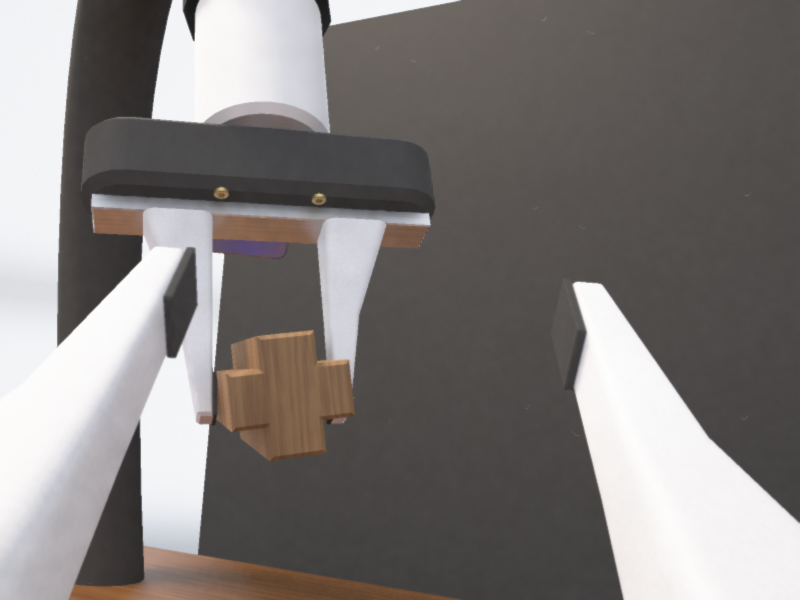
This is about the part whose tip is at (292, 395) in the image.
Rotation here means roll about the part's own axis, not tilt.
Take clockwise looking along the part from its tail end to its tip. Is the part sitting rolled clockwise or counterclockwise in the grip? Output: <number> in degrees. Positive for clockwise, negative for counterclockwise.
7.0
